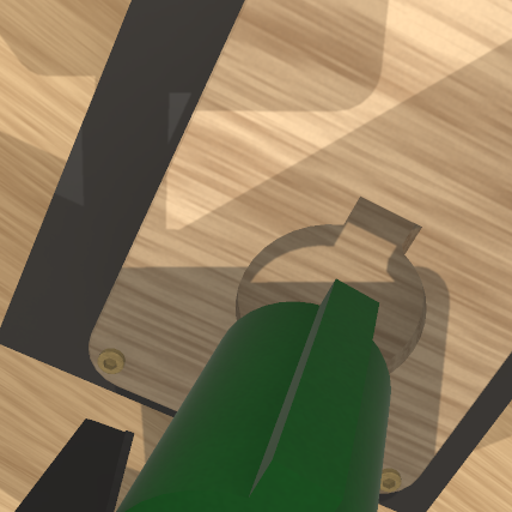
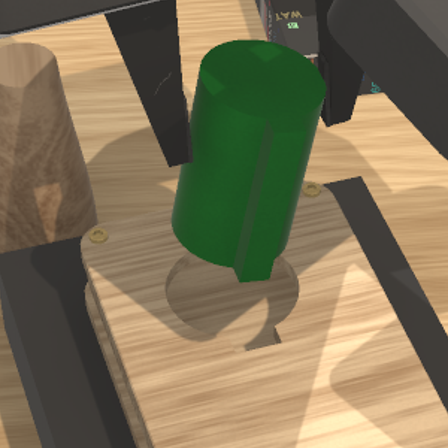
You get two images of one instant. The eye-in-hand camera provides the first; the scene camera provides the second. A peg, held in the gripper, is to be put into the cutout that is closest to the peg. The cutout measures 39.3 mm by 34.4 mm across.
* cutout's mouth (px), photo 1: [330, 312]
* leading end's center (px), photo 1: [300, 385]
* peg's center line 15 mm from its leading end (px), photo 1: [282, 437]
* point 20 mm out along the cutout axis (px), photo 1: [331, 377]
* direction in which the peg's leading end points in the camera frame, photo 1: [0.17, -0.30, 0.94]
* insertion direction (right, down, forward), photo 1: [0.03, -0.39, 0.92]
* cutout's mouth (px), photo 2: [232, 287]
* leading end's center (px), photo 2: [230, 227]
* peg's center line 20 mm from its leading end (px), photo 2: [243, 166]
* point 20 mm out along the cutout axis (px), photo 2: [232, 231]
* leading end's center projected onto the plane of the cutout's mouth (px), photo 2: [230, 266]
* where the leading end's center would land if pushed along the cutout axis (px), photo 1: [302, 340]
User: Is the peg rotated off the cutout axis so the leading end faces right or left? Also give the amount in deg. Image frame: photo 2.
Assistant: 10° left
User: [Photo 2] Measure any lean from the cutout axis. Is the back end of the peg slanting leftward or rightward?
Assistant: It slants rightward.
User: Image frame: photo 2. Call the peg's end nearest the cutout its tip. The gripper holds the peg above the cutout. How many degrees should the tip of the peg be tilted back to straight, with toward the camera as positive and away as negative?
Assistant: -2°
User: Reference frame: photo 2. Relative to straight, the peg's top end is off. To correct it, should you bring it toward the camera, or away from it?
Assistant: toward
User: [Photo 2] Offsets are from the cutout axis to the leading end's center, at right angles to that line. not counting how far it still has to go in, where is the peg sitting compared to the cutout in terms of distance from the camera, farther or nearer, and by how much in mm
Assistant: farther, 7.8 mm
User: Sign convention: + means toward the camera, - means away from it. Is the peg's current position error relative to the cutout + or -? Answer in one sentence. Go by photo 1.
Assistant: The error is -.
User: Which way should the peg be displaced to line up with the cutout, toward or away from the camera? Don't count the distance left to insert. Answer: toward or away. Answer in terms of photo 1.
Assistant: toward
